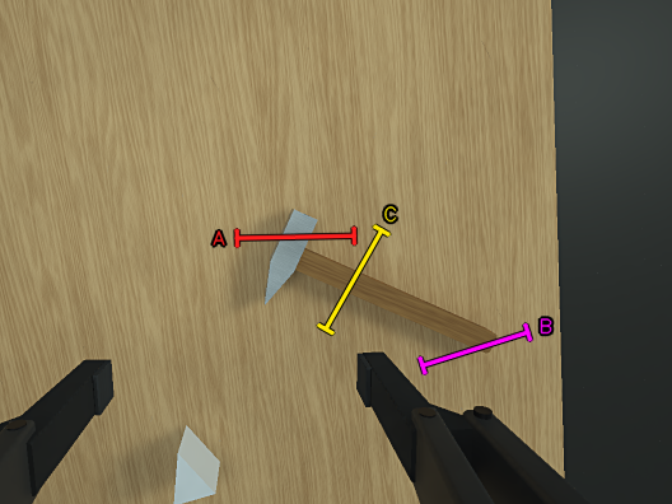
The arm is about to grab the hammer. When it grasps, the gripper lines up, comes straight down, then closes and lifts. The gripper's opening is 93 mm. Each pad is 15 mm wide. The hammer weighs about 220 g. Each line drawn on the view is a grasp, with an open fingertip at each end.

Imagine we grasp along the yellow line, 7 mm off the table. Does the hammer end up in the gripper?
Yes
